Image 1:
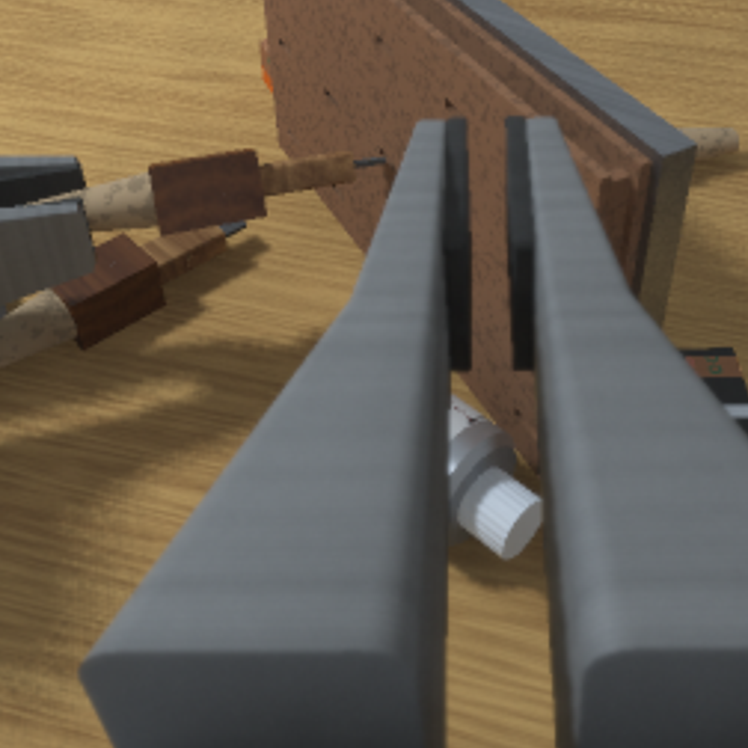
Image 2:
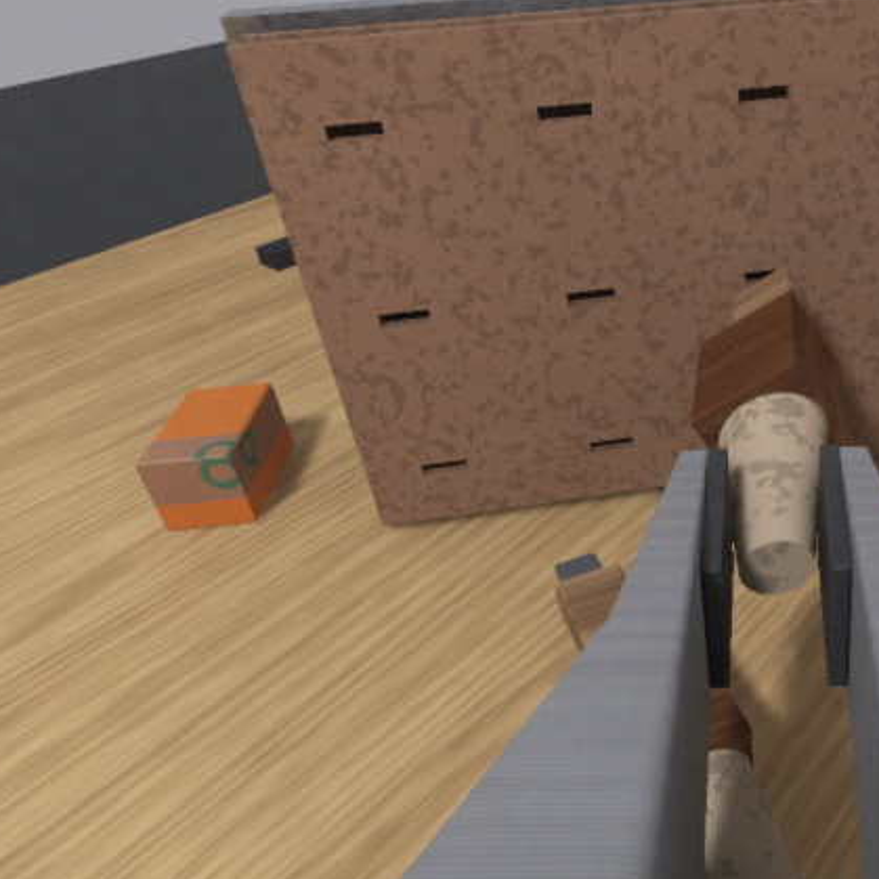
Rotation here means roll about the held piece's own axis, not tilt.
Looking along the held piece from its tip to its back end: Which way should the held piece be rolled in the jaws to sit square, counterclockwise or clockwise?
counterclockwise

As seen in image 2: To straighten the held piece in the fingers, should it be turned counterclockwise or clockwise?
clockwise

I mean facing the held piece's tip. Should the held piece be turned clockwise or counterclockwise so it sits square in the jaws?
counterclockwise

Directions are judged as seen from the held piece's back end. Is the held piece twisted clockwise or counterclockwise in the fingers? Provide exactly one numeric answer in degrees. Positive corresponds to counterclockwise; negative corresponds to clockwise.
31
